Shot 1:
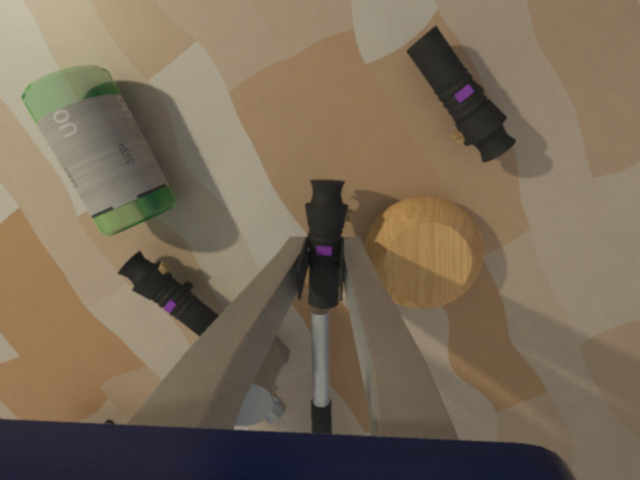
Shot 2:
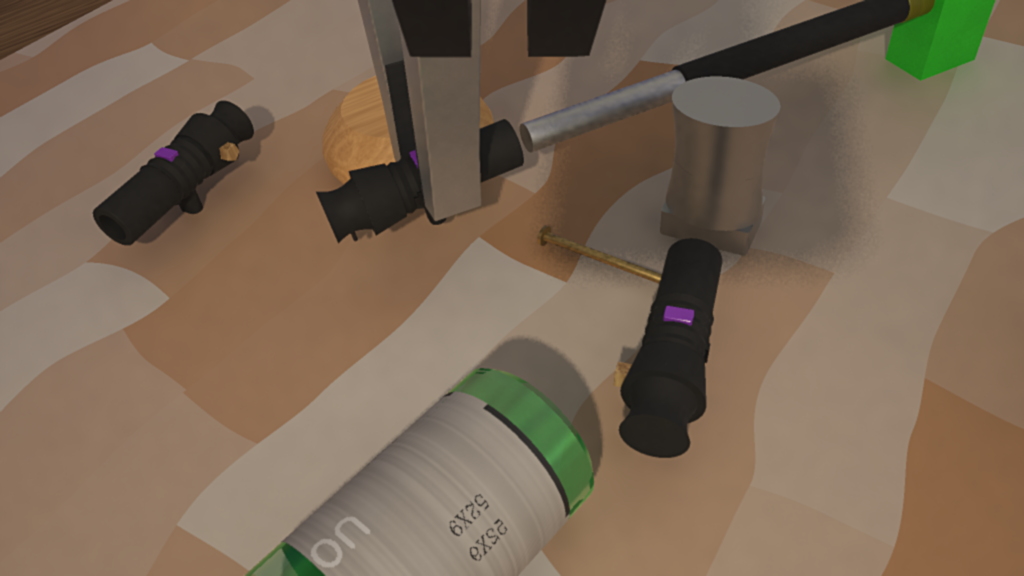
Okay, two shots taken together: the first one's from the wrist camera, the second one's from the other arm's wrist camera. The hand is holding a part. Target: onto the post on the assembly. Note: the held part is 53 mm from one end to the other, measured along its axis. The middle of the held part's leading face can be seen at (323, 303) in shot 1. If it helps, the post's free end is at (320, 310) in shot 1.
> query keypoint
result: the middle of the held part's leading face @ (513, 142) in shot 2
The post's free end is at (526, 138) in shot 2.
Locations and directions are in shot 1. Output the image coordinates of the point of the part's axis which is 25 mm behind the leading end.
(325, 247)
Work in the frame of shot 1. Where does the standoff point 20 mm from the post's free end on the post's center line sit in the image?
(319, 268)
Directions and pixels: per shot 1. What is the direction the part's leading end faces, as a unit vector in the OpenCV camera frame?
[-0.03, 0.97, 0.23]
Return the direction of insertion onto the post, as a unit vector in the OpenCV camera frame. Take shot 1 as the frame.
[0.01, 0.95, 0.31]
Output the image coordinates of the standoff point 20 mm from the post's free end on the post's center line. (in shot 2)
(457, 162)
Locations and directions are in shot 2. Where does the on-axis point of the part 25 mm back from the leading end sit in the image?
(427, 177)
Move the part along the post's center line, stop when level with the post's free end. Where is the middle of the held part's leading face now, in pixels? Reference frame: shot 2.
(524, 138)
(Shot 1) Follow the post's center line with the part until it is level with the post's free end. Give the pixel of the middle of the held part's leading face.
(323, 309)
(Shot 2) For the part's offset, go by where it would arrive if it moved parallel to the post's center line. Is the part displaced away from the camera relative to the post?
Yes
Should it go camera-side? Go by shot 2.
Yes.
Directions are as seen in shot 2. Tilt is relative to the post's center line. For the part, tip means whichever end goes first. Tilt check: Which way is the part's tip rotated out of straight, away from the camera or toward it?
The tip is rotated 5° toward the camera.
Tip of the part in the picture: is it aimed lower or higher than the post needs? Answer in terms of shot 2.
higher
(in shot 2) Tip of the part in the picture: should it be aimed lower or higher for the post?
lower
